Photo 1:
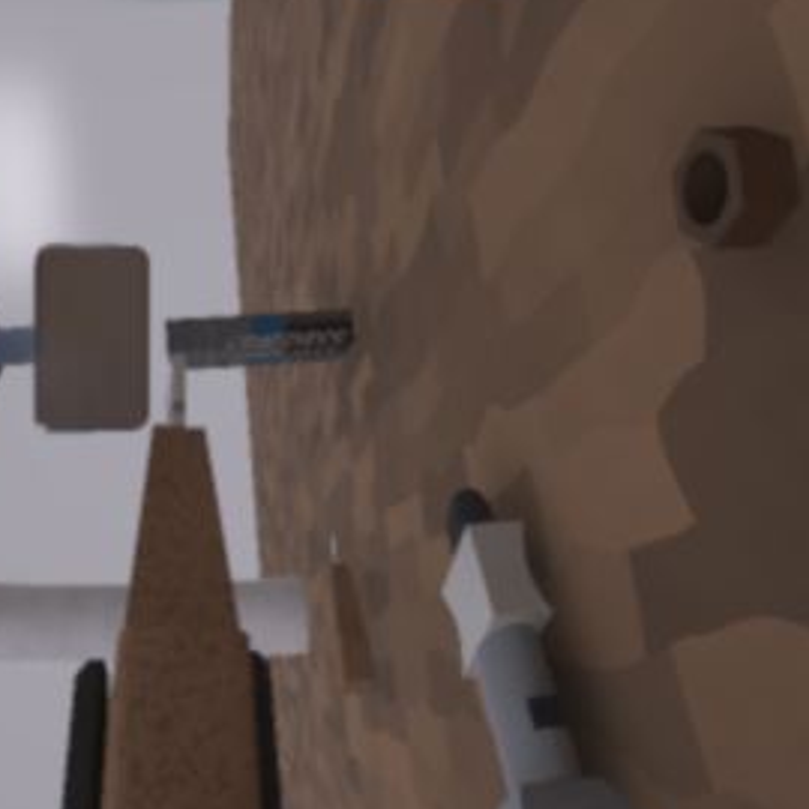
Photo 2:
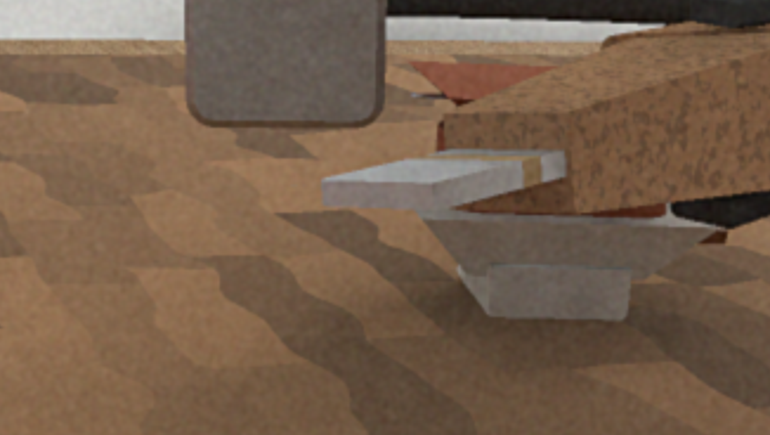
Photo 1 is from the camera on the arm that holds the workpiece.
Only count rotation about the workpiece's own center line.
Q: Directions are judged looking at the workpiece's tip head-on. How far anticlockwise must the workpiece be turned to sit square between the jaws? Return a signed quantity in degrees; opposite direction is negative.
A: -10
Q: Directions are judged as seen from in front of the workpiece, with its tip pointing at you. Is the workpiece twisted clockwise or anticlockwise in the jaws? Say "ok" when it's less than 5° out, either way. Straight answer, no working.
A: Anticlockwise
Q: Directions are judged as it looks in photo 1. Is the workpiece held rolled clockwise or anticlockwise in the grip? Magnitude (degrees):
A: Clockwise, 10°
